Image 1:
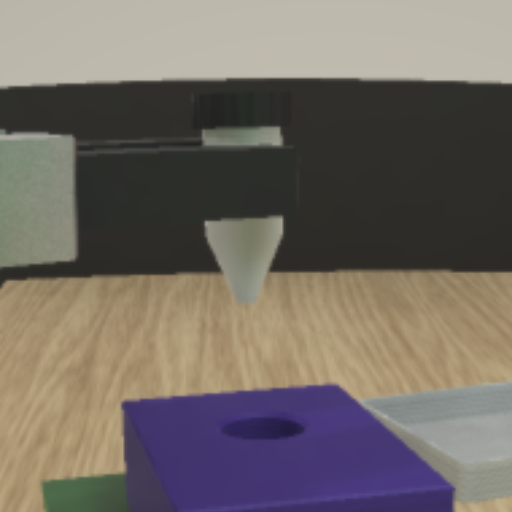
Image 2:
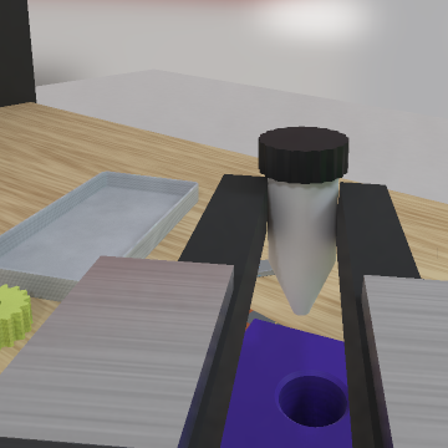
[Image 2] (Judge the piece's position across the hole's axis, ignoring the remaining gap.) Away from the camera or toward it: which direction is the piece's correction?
Away from the camera.

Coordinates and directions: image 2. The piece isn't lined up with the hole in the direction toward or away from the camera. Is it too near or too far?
Too near

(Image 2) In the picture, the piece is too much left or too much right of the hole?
Too much left

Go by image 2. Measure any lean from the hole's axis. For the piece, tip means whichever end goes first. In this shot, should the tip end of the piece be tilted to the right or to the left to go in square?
It should be tilted to the left.

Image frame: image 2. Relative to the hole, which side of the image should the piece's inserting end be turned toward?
Left

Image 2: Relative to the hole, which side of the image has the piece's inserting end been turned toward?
Right
